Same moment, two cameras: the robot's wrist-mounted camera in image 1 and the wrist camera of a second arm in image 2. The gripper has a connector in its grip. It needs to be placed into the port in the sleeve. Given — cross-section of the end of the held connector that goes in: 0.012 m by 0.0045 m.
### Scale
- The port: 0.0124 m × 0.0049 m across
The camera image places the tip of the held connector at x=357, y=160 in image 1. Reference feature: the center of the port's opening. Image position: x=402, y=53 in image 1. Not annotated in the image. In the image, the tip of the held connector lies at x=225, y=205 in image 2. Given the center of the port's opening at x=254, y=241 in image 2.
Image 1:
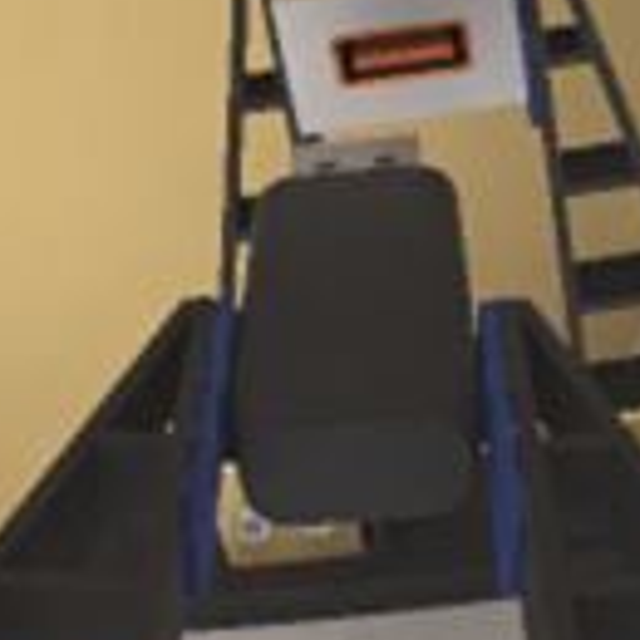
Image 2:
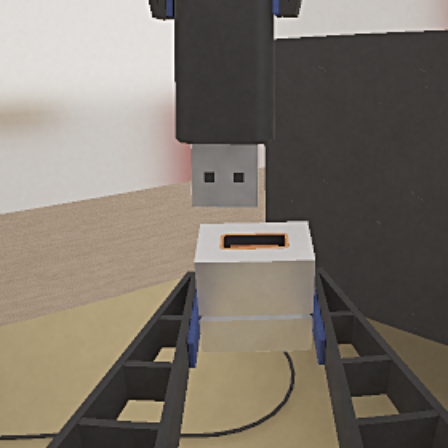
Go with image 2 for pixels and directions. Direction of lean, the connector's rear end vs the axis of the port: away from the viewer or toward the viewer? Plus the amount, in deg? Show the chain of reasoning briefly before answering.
If it were straight, the connector would be seen about 63° from end-on
It's seen about 75° from end-on
Its rear end leans 75 - 63 = 12° away from the viewer, so its tip points toward the viewer
So: Away, 12°
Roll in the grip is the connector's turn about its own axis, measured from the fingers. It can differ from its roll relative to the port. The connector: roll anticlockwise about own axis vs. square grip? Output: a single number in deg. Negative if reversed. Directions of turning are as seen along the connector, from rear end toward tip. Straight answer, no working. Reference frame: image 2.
6
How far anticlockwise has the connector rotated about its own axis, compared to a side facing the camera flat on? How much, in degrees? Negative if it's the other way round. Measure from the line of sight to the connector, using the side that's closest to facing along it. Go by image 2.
-6
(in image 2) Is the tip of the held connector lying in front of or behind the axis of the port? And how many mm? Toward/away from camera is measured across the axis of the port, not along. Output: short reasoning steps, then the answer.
Image 2: tip at x=225, y=205, port at x=254, y=241
Image 1: tip at x=357, y=160, port at x=402, y=53
Let g be the gap along the axis, d the offset away from image 2's camera, and s the offset to the right in image 2
s ≈ -5.3 mm
In image 2 it looks 6.8 mm out along the axis: 0.86 g + 0.51 d + 0.01 s = 6.8
In image 1 it looks 9.8 mm out along the axis: 0.53 g - 0.84 d - 0.11 s = 9.8
Solving: g = 10.5 mm, d = -4.3 mm
So: In front, 4.3 mm
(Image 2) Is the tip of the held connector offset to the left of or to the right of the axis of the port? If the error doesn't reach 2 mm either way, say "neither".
Left
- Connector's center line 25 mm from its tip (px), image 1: x=357, y=284
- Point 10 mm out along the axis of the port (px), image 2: x=253, y=196
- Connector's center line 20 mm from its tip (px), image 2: x=224, y=96
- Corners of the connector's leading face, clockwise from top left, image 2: x=195, y=201, x=258, y=202, x=257, y=208, x=191, y=207
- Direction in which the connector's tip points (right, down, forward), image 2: [0.00, 0.99, 0.11]
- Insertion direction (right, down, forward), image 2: [0.03, 0.95, 0.32]
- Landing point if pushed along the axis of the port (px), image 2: x=227, y=253
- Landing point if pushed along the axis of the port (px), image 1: x=357, y=99
